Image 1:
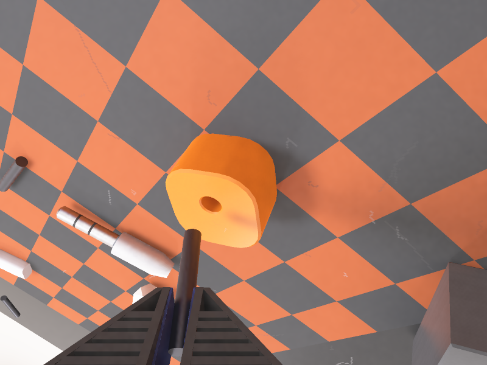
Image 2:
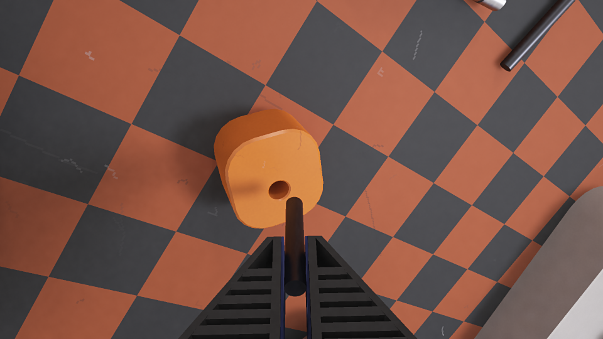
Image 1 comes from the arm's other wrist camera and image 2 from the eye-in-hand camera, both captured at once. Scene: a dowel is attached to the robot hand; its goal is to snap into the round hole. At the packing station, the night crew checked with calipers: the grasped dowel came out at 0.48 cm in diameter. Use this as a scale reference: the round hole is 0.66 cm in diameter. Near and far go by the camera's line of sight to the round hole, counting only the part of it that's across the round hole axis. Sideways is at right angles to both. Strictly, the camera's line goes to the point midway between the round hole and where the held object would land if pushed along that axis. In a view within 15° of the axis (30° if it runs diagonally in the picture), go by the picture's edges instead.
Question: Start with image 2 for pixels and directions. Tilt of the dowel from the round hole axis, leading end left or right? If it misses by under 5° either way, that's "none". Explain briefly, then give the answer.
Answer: Leading end at (294, 203)
30 mm back along its center line: (295, 279)
If it were straight, that would be at (339, 272)
The difference has a component of 40.6 px left
At about 4.46 px/mm, that's 40.6 / 4.46 = 9.1 mm
Its back end leans asin(9.1 / 30) = 18° that way, so its leading end points right
Final answer: right

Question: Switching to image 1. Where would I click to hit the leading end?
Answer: (192, 234)

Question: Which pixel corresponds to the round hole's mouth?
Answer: (210, 205)

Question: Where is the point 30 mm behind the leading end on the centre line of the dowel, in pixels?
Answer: (180, 339)

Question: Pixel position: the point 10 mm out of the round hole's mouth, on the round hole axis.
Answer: (196, 230)

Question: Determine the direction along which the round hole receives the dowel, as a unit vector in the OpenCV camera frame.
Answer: [0.33, -0.67, 0.67]

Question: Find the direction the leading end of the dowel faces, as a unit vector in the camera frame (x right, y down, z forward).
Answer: [0.00, -0.70, 0.71]

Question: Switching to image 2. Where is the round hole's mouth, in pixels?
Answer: (279, 190)

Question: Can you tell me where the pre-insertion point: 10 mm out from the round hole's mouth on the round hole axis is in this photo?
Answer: (290, 208)

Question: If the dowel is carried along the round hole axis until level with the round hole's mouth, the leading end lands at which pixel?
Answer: (282, 186)

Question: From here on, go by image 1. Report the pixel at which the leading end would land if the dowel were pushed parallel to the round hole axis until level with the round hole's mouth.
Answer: (207, 207)

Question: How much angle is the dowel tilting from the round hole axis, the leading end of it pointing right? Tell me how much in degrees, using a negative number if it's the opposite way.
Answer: -18

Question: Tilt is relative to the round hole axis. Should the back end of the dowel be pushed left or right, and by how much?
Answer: Left, 18°
